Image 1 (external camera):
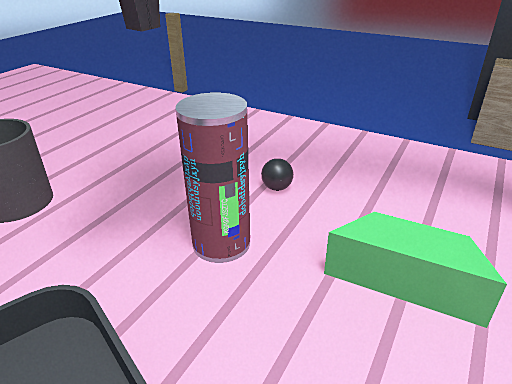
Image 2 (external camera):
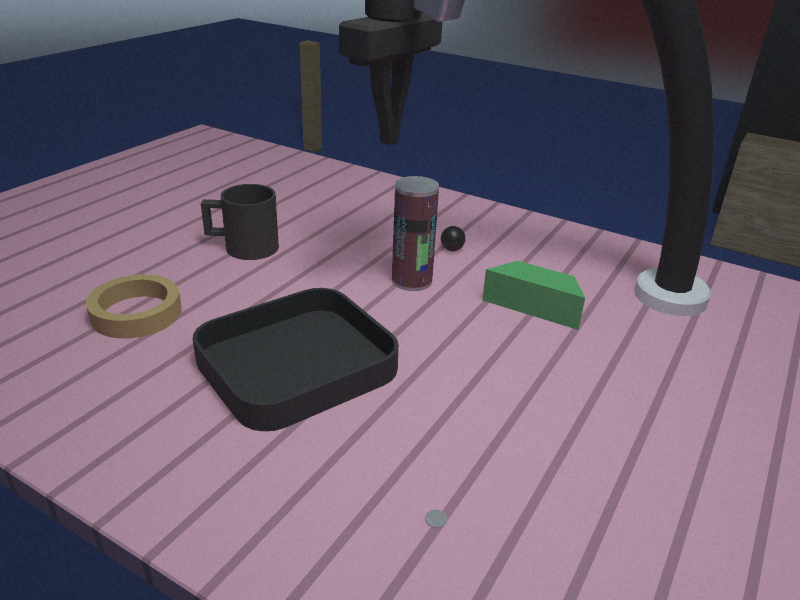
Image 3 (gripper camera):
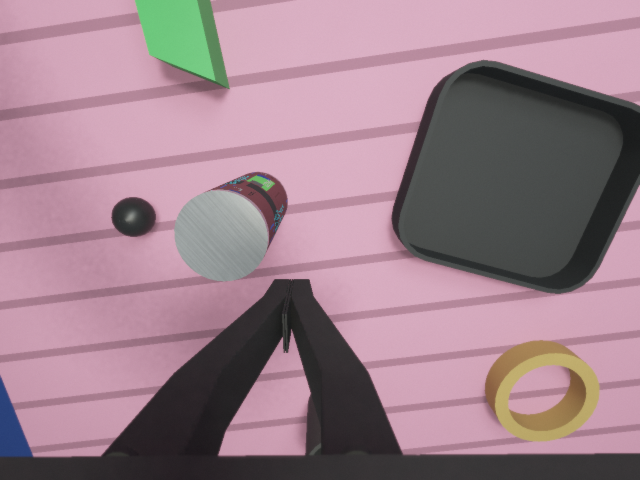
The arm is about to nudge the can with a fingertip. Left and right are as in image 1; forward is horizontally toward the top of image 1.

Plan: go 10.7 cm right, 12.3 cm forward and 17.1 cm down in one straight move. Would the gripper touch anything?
Yes.
